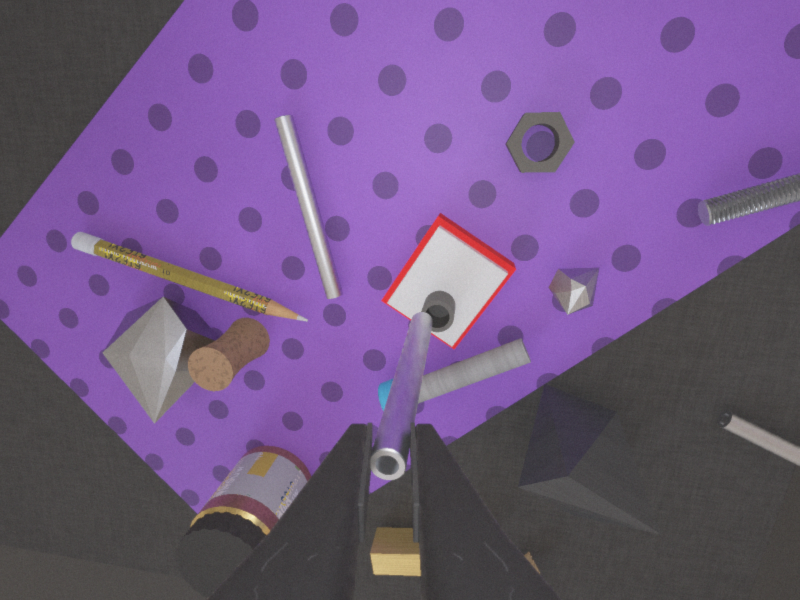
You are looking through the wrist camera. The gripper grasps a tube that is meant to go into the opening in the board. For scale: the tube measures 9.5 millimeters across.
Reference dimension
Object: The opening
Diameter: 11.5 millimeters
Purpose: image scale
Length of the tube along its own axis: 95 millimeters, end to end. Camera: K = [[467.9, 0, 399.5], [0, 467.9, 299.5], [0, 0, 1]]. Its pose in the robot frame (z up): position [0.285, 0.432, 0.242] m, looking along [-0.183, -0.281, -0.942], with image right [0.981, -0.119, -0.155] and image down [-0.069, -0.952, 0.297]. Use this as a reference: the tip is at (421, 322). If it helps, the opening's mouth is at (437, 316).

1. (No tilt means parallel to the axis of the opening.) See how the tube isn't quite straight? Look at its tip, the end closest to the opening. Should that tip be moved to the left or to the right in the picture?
Right

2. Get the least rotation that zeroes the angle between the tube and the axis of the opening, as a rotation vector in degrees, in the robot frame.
[-2, -1, 0]

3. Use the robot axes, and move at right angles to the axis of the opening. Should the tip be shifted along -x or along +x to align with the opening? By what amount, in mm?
+x, 5 mm
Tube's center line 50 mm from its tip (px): (408, 377)

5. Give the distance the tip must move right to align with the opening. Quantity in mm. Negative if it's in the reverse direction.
6

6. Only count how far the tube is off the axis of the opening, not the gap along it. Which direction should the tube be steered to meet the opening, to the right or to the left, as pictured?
It should be steered to the right.

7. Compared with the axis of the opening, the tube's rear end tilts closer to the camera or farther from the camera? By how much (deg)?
Farther, 1.7°

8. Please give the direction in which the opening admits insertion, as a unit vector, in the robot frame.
[0.00, 0.00, -1.00]
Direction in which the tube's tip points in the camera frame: [0.13, -0.33, 0.93]
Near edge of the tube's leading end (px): (424, 312)
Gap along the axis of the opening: 14 mm
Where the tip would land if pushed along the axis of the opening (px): (425, 311)

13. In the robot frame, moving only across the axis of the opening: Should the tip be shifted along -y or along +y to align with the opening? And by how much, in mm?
-y, 3 mm
